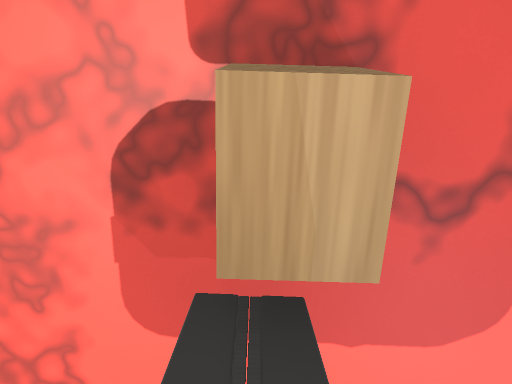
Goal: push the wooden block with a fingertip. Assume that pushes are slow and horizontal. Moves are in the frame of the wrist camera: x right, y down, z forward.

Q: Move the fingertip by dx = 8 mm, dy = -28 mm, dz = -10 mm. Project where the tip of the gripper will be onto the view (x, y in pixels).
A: (287, 209)

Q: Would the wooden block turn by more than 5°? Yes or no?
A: No
